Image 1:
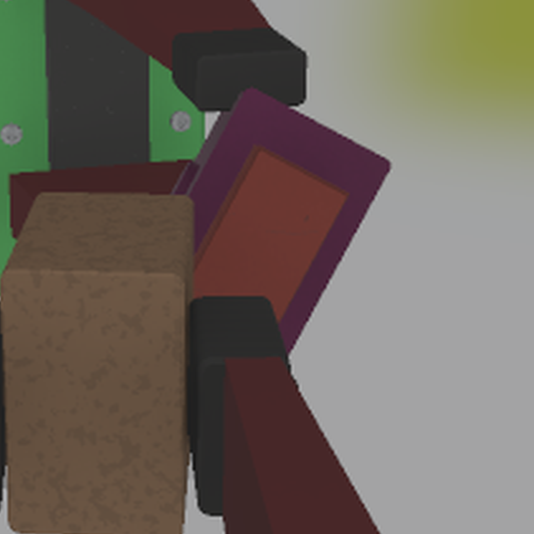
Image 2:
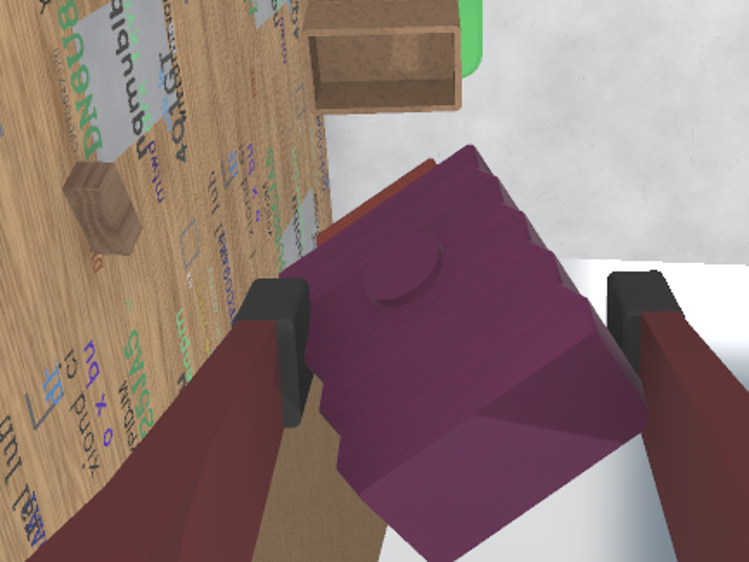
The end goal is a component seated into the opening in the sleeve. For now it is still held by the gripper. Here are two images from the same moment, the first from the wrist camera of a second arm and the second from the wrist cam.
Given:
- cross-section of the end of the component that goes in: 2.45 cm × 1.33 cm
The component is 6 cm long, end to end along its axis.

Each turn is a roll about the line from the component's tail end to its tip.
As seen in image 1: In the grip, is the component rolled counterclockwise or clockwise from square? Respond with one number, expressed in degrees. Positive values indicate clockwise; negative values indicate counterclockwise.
29

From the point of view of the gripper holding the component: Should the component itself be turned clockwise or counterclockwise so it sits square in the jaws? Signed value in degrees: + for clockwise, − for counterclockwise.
29

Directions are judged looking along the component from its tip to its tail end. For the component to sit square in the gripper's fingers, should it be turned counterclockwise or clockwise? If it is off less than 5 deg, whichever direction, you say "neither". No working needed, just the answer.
counterclockwise

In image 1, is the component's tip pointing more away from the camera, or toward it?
toward
